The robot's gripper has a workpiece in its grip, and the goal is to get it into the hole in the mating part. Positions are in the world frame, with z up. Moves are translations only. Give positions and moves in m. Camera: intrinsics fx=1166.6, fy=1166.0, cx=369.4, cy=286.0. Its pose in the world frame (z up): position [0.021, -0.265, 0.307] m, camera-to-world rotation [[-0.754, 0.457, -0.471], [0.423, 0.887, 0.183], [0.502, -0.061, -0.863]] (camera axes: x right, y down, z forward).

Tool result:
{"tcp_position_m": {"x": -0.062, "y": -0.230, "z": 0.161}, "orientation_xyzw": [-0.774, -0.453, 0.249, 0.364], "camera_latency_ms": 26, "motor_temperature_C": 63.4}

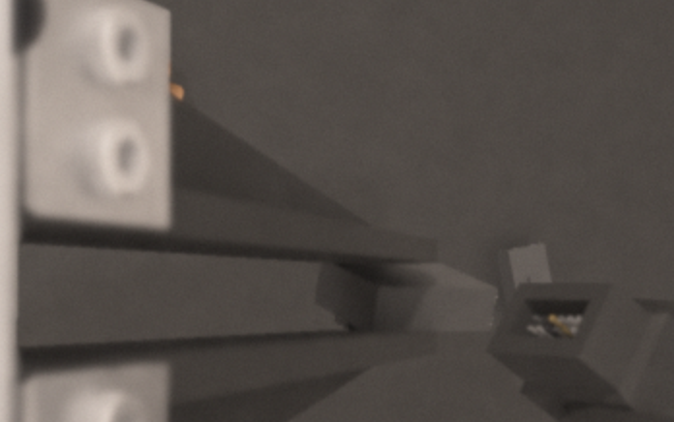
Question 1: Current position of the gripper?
{"x": -0.062, "y": -0.230, "z": 0.161}
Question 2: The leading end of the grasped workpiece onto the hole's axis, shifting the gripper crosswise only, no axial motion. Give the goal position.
{"x": -0.066, "y": -0.232, "z": 0.165}
